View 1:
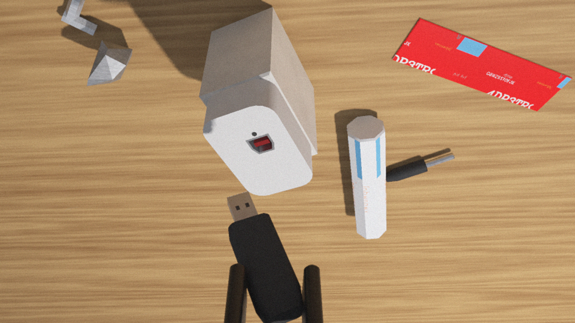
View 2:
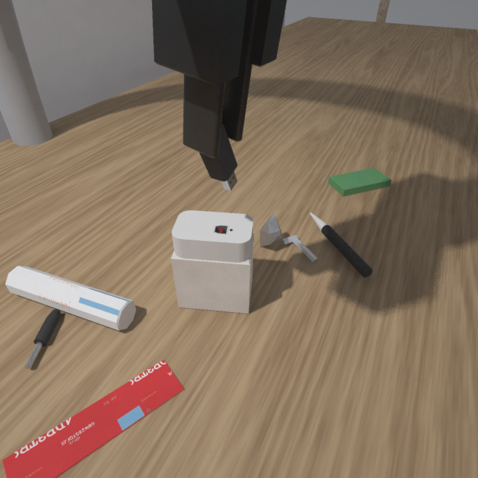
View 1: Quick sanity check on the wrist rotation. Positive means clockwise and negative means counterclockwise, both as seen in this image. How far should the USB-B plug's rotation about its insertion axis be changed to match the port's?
-25°

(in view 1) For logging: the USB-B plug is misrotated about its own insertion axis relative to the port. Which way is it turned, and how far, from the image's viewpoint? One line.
clockwise 25 degrees

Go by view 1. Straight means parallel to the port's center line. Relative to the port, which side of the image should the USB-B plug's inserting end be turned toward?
Right

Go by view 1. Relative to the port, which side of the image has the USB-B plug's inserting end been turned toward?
Left

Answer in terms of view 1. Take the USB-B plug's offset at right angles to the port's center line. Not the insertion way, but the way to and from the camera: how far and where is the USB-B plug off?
1.5 mm too close to the camera

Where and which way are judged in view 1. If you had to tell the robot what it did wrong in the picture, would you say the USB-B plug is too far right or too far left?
I'd say it's too far left.

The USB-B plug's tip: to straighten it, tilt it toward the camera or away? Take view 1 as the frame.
Away, by 2°.

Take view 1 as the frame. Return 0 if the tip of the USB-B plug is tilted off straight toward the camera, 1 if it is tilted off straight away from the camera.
0
